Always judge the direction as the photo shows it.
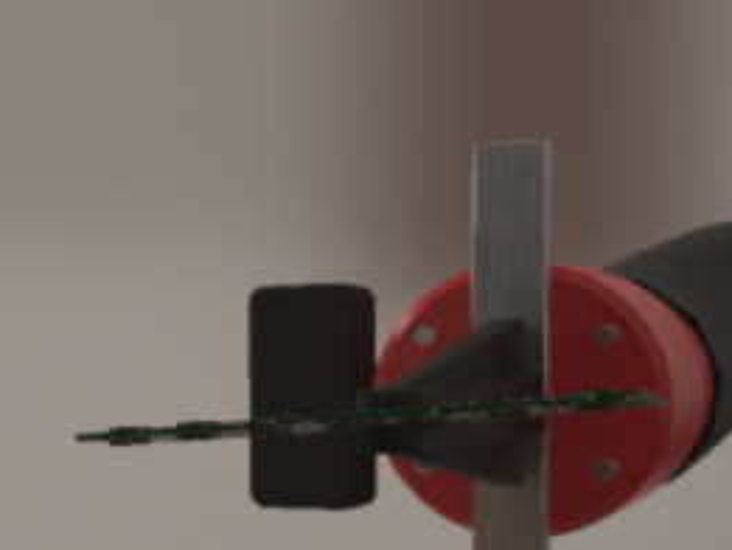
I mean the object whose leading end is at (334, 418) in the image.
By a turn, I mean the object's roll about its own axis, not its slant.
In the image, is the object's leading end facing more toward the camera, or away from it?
toward

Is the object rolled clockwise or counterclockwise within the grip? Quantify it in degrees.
counterclockwise, 6°
